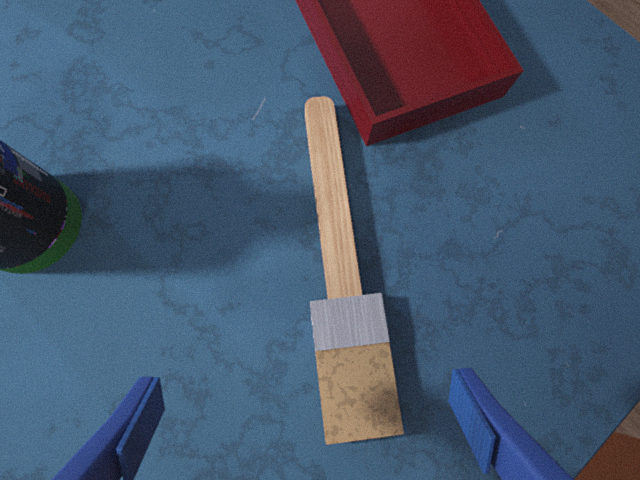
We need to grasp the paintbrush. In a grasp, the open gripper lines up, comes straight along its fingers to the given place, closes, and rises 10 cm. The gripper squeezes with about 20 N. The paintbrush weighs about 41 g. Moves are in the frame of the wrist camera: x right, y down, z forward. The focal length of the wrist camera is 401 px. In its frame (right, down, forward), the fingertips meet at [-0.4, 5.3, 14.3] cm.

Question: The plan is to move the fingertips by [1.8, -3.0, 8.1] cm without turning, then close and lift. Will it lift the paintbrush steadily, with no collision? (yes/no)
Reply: yes

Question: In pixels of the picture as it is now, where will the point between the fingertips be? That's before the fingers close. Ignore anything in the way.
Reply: [345, 280]
